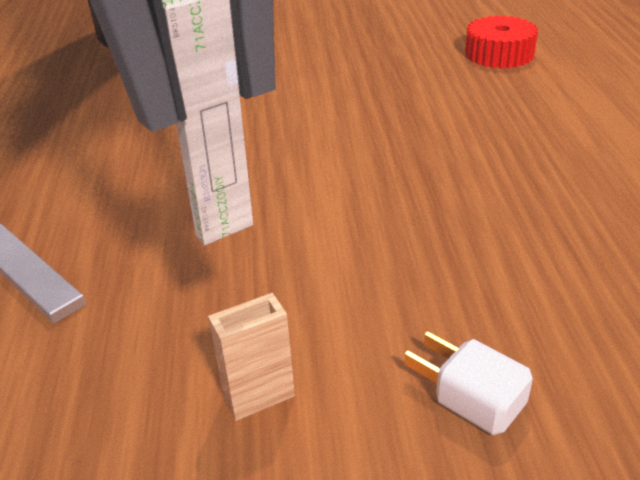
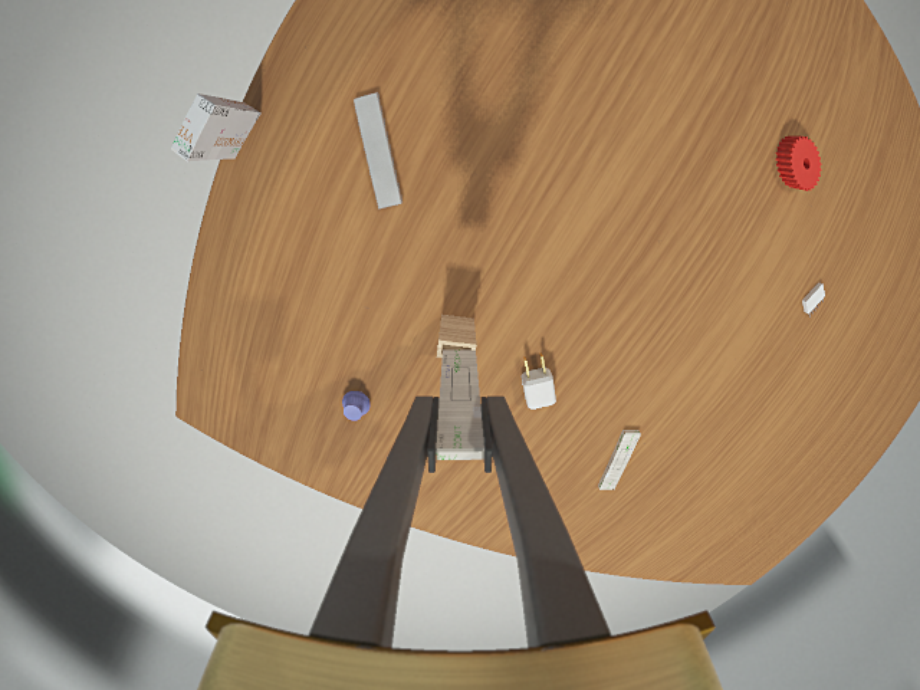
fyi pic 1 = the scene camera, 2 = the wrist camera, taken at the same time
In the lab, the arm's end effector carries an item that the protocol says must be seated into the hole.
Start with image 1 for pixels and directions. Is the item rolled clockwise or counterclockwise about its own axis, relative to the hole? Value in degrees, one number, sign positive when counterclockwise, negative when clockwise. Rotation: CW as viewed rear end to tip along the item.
8
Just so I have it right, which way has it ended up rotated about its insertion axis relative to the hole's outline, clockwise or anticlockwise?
Anticlockwise
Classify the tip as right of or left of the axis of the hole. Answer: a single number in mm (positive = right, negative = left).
-3
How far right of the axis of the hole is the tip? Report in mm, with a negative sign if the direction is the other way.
-3
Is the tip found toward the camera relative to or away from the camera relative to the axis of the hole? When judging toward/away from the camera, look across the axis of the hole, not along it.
away
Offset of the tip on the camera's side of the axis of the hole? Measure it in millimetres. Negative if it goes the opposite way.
-12
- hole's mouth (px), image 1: (247, 315)
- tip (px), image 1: (225, 232)
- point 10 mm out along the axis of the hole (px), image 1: (244, 293)
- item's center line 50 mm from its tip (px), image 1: (205, 94)
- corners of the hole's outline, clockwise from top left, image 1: (218, 318), (268, 299), (276, 311), (225, 331)
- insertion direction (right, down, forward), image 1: [0.04, 0.78, 0.62]
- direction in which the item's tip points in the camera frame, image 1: [0.03, 0.78, 0.63]
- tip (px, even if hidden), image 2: (459, 354)
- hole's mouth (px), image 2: (456, 350)
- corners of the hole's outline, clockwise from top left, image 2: (442, 344), (471, 347), (470, 357), (441, 353)
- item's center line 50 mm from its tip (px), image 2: (459, 409)
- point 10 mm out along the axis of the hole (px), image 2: (456, 358)
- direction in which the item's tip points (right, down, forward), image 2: [-0.01, -0.47, 0.88]
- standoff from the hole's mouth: 27 mm
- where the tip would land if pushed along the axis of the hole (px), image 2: (459, 333)
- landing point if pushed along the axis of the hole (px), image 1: (234, 293)
